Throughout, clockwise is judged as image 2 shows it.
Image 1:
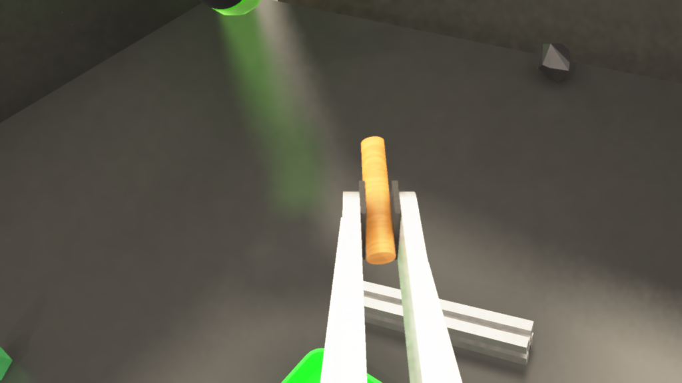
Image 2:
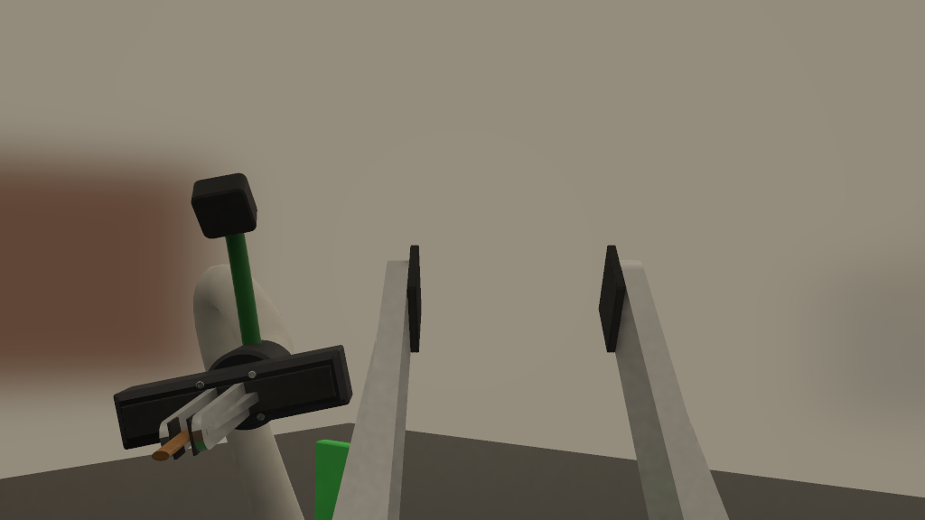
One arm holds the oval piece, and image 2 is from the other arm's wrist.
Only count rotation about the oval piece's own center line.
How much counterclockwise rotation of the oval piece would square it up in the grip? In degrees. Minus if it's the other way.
11

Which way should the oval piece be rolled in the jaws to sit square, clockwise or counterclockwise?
Counterclockwise
